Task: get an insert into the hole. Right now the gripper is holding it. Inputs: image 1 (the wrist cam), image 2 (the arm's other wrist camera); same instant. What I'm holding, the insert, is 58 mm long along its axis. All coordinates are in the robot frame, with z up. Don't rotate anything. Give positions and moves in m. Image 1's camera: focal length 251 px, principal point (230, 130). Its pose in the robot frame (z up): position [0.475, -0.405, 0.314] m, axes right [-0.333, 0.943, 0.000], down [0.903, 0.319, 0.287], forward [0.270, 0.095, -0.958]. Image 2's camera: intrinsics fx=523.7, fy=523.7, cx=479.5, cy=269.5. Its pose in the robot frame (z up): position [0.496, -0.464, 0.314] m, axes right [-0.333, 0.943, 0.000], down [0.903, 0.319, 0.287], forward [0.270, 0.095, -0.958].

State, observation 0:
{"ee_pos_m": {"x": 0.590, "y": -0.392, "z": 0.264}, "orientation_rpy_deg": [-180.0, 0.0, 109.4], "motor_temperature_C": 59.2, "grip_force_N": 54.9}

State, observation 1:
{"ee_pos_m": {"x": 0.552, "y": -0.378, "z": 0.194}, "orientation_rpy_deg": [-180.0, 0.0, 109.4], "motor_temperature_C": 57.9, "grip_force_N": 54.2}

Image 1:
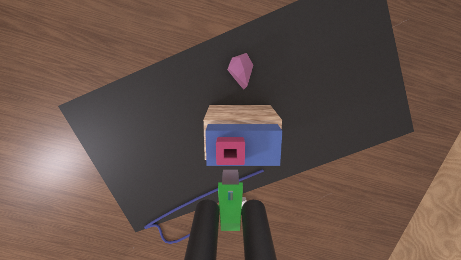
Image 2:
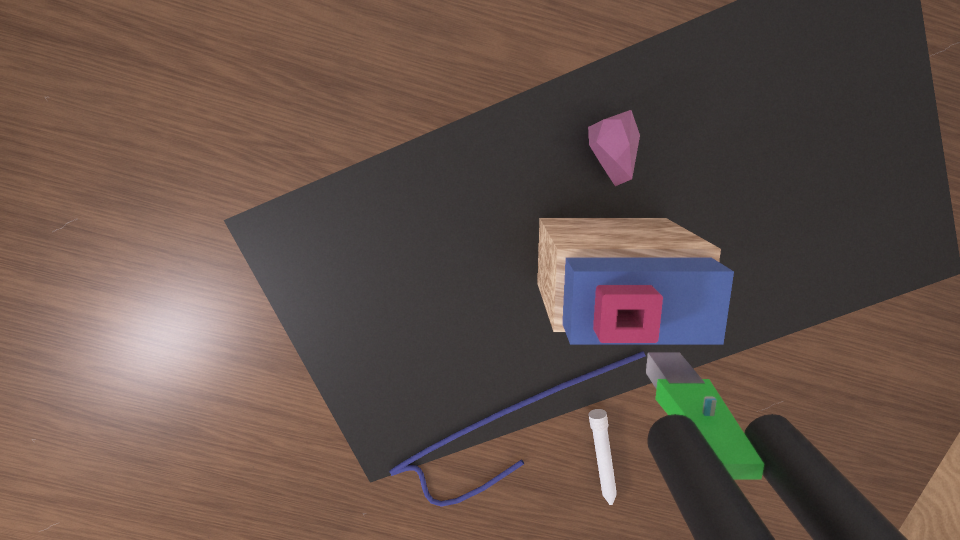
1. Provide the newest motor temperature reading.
57.9 C

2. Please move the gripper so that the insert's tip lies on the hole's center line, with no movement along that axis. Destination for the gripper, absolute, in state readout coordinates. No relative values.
{"x": 0.552, "y": -0.378, "z": 0.194}

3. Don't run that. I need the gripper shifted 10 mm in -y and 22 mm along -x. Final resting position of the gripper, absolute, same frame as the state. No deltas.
{"x": 0.530, "y": -0.388, "z": 0.194}
